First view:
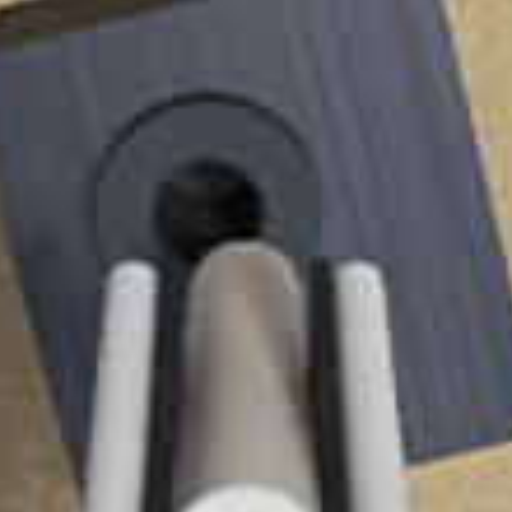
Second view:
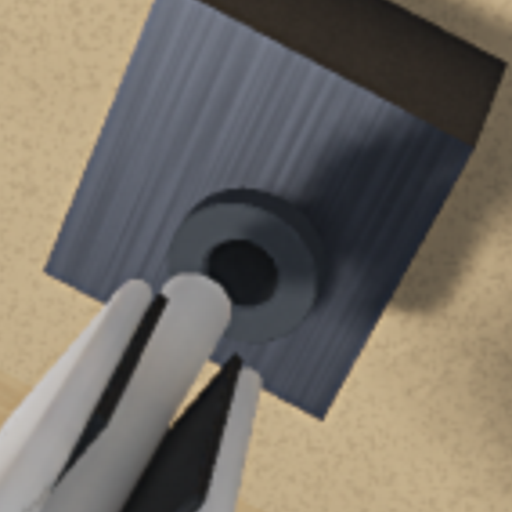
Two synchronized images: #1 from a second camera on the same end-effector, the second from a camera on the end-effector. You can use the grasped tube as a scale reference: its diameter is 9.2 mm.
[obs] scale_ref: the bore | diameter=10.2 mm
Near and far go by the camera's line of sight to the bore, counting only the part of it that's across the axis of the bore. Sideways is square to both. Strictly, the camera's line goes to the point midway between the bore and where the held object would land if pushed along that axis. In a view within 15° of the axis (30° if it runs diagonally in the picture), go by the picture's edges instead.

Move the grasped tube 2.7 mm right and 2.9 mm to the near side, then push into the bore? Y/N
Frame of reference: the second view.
No. That move goes the wrong way. Shift the grasped tube 2.7 mm right and 2.9 mm to the far side. Then push it straight in.
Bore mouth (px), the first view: [207, 216]
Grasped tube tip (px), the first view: [244, 294]
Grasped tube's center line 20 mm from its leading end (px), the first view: [244, 382]
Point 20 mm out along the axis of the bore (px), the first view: [207, 286]
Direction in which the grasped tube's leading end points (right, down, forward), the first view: [0.01, -0.13, 0.99]
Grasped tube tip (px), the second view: [195, 305]
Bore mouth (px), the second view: [240, 275]
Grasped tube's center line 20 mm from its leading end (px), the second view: [134, 403]
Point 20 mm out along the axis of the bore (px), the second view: [188, 357]
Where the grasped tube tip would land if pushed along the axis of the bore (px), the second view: [234, 249]
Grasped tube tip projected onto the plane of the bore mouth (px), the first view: [241, 242]
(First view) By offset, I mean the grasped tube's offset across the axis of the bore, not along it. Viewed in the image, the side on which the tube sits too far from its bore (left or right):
Right
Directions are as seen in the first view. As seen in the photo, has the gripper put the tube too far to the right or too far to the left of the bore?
It has put it too far to the right.
